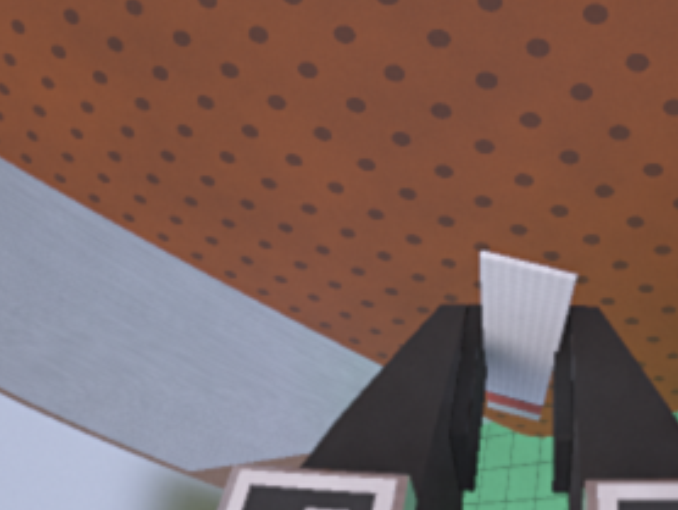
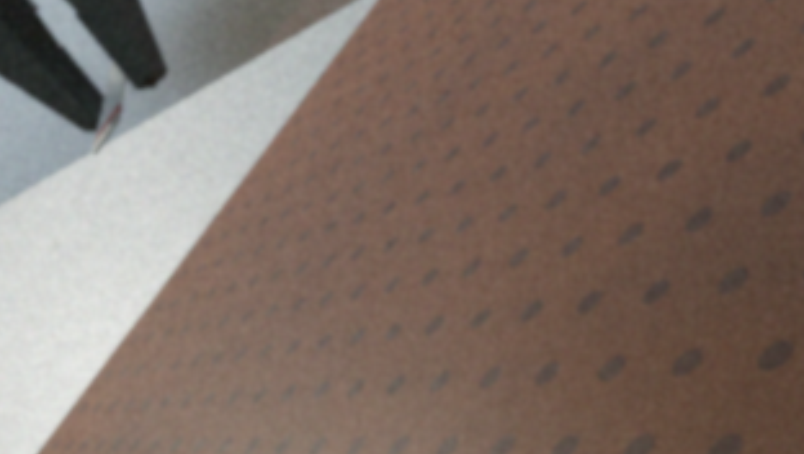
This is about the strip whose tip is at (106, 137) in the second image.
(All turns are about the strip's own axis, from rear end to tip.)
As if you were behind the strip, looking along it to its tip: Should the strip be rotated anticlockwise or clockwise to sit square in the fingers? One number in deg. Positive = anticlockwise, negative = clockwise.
+13.5
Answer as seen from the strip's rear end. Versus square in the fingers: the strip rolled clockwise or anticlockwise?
clockwise
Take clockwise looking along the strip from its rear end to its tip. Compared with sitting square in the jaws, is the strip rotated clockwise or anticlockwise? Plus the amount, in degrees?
13.5 degrees clockwise
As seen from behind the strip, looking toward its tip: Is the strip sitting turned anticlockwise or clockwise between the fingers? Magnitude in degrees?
13.5 degrees clockwise
